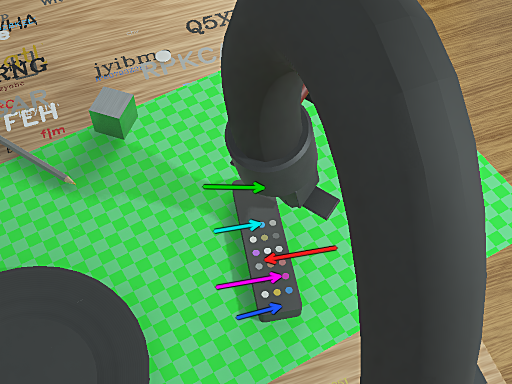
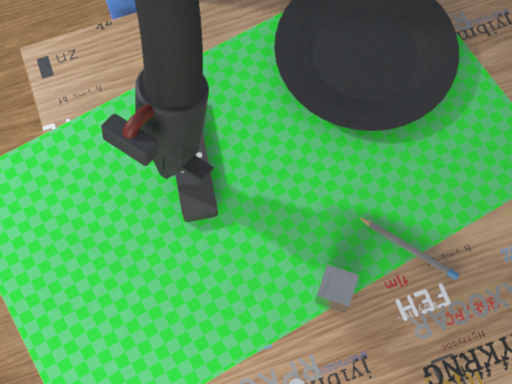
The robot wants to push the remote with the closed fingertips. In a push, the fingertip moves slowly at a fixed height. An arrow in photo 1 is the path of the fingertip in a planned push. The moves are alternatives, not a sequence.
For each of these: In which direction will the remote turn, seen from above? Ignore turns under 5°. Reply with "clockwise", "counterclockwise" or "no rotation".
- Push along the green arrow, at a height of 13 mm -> clockwise
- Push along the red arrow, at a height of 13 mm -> clockwise
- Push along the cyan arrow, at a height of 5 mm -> clockwise
